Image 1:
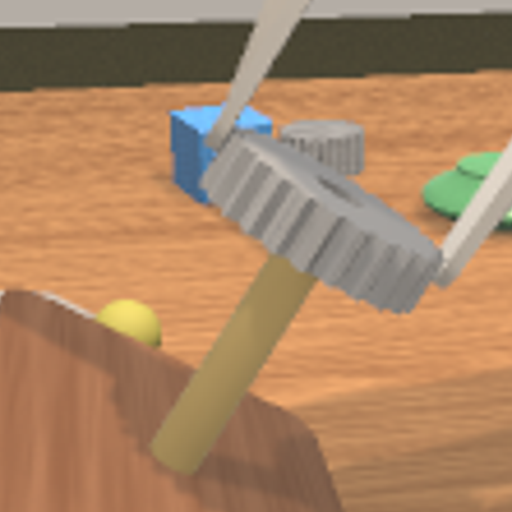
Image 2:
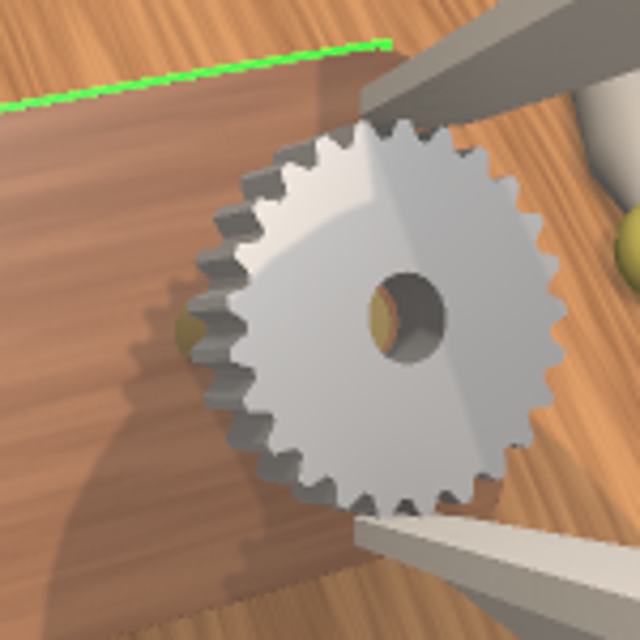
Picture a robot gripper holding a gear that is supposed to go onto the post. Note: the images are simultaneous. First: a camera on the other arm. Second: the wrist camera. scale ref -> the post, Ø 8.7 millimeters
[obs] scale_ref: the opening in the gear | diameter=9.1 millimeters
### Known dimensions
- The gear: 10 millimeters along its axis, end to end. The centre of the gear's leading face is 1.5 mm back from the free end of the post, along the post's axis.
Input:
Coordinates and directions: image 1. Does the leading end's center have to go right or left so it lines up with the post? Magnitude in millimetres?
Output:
0 mm
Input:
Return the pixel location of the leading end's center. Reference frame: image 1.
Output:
(308, 243)
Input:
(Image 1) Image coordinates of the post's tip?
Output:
(303, 251)
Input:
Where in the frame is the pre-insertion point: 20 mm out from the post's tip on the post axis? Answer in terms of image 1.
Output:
(370, 145)
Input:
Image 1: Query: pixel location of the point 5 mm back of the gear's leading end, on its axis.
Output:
(324, 217)
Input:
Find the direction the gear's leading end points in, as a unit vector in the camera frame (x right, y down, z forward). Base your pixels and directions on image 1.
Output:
[-0.54, 0.84, 0.09]
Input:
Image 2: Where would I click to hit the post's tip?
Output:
(354, 322)
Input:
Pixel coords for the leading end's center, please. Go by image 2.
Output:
(361, 321)
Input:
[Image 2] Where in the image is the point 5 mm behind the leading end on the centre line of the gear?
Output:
(384, 319)
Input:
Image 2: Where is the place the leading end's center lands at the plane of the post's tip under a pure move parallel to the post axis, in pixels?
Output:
(354, 321)
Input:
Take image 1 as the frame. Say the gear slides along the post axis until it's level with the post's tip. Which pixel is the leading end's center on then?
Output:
(303, 251)
